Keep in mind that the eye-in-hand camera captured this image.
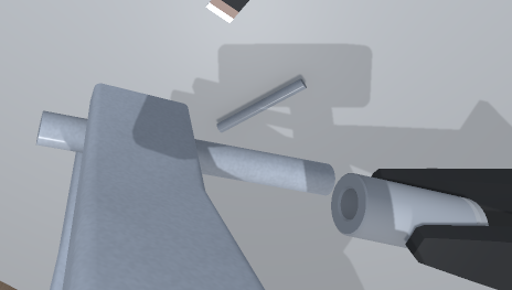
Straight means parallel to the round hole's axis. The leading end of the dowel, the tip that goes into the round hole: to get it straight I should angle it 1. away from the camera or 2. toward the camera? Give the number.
2
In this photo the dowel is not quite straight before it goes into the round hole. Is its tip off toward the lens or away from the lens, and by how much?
Away from the lens, 2.3°
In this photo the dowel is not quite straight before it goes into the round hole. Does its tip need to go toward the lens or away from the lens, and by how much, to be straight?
Toward the lens, 2.3°
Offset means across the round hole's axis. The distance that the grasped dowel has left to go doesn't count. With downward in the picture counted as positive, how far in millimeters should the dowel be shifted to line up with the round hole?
+5 mm
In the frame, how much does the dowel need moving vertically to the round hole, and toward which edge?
5 mm, toward the bottom edge
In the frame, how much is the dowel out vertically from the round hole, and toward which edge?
5 mm, toward the top edge
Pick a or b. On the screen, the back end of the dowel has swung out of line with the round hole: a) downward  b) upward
a
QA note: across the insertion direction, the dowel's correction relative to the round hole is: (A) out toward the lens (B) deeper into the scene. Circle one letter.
B
